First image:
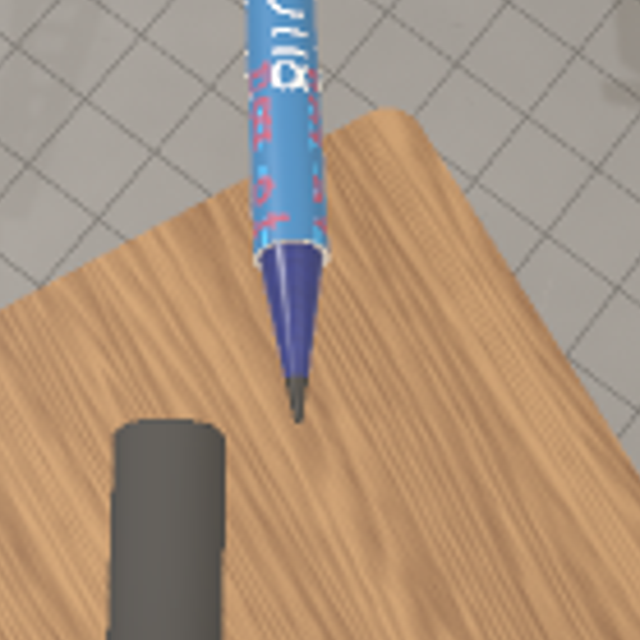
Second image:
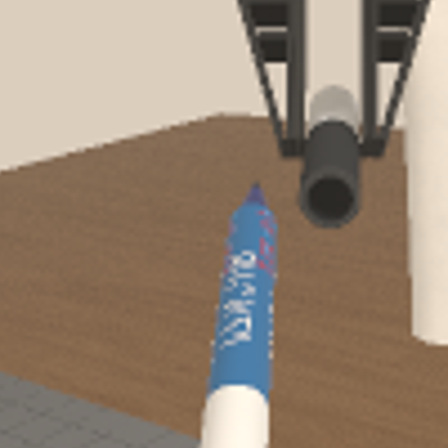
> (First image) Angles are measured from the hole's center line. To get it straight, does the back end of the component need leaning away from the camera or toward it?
Toward the camera

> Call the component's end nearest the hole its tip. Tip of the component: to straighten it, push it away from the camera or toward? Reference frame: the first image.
Away

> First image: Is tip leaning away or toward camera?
toward

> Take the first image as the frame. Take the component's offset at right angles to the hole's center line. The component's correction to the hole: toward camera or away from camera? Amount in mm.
Away from camera, 4 mm.

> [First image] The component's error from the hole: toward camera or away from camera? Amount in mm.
Toward camera, 4 mm.

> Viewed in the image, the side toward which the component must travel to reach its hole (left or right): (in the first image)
Left

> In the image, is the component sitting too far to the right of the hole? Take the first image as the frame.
Yes

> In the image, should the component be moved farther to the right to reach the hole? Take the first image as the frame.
No

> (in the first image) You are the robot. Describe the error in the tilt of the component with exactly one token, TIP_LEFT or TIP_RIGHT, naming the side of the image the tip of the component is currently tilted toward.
TIP_RIGHT

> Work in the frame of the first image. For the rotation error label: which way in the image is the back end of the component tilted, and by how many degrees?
Left, 2°
